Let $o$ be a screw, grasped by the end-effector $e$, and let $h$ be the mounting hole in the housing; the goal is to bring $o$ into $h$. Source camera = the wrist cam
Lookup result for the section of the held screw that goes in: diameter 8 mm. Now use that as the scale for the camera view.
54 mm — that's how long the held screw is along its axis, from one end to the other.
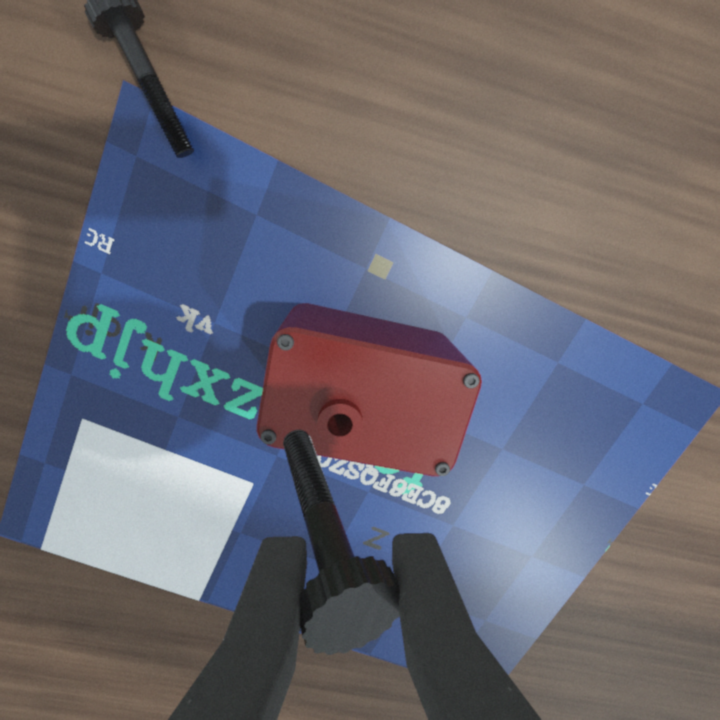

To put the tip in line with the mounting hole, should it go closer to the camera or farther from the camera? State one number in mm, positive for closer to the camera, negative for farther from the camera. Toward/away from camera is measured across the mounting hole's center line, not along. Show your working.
Tip at (296, 440), mounting hole at (339, 425)
Gap along the axis ≈ 31.9 mm
Pushed straight in, it lands at (306, 397)
Its miss has a component of 23.9 px closer to the camera
Scale that way ≈ 2.51 px/mm
Offset = 23.9 / 2.51 = 9.5 mm
So: -9.5
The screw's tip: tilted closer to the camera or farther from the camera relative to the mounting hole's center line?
closer
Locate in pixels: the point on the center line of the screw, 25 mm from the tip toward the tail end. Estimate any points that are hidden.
(317, 503)
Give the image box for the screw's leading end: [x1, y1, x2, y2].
[283, 429, 309, 450]
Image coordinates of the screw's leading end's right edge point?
(309, 439)
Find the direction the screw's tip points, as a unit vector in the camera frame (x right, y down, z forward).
[-0.32, -0.44, 0.84]
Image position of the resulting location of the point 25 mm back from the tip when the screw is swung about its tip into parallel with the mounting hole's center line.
(284, 492)
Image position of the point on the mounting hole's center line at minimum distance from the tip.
(338, 473)
